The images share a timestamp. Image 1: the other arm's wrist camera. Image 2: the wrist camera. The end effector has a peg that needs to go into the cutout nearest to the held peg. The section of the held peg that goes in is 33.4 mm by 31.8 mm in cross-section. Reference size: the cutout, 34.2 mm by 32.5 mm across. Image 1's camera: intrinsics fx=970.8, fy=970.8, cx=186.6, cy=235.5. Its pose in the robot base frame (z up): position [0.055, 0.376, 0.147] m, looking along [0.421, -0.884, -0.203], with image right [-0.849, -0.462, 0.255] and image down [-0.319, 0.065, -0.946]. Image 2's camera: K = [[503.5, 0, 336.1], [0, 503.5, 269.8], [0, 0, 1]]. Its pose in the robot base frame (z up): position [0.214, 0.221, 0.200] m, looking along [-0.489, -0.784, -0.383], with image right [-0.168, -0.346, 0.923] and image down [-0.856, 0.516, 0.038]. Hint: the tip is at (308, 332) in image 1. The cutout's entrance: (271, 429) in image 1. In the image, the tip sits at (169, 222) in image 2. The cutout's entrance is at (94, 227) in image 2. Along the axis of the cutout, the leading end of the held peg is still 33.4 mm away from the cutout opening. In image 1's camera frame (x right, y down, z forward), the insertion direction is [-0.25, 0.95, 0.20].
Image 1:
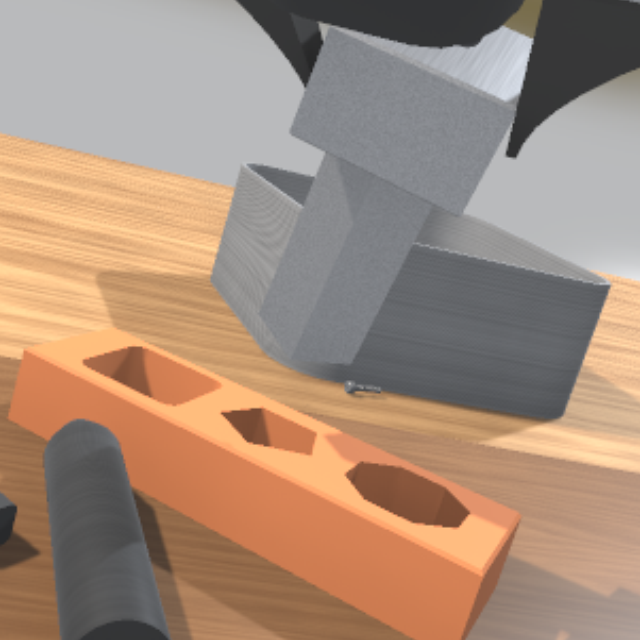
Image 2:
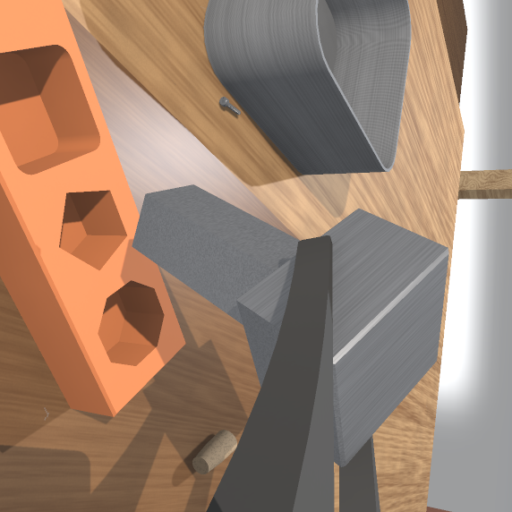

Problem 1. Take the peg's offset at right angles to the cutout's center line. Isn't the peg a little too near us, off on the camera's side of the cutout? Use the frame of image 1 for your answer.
No

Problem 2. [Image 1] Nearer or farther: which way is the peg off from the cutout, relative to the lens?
Farther
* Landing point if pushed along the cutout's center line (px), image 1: (280, 425)
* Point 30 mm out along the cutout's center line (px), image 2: (151, 227)
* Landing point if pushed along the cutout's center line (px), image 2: (105, 222)

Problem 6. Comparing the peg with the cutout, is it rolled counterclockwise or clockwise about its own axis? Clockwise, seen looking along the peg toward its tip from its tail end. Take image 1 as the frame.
Counterclockwise

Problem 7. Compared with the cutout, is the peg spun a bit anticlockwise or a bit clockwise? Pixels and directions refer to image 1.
anticlockwise

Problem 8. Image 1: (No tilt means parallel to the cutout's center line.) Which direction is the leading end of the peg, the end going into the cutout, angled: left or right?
left

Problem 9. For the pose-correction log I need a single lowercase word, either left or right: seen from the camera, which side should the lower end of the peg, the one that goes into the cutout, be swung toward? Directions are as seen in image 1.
right
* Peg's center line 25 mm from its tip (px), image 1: (335, 275)

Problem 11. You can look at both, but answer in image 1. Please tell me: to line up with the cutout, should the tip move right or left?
Left
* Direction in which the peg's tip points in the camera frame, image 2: [-0.75, -0.41, 0.52]
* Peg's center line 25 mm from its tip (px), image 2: (208, 246)
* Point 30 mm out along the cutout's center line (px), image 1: (297, 344)

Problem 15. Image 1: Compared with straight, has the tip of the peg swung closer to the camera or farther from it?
farther

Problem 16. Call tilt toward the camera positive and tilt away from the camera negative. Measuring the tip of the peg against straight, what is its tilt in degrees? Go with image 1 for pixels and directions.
-24°

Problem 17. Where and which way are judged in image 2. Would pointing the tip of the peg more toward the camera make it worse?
No
